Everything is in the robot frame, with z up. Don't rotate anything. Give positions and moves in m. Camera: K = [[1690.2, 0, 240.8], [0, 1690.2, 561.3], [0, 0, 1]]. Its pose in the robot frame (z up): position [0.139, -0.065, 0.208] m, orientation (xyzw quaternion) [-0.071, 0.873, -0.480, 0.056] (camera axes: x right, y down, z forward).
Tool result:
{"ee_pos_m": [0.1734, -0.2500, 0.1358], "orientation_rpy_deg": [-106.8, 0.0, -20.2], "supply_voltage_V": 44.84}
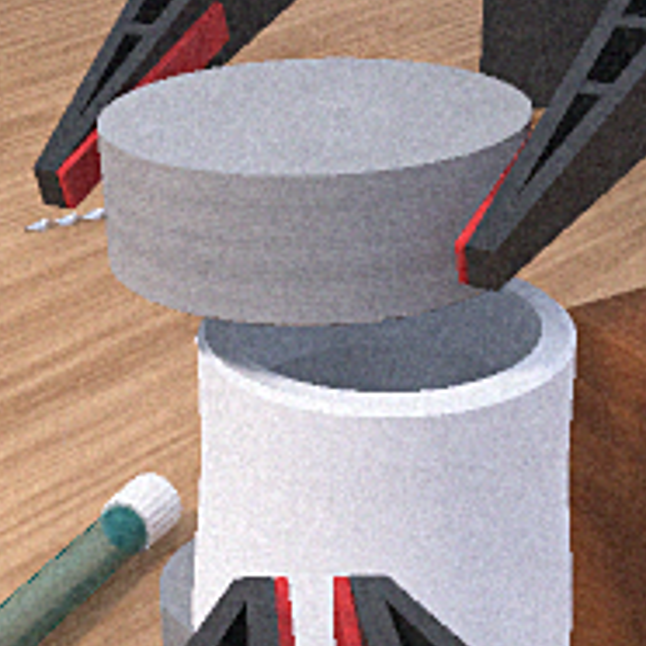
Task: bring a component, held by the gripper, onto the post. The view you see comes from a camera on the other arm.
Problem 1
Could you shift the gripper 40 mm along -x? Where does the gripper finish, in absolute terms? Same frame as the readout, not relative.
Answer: [0.1334, -0.2500, 0.1358]
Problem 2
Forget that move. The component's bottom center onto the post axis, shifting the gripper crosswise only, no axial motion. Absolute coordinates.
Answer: [0.1641, -0.2457, 0.1358]
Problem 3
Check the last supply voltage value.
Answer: 44.84 V
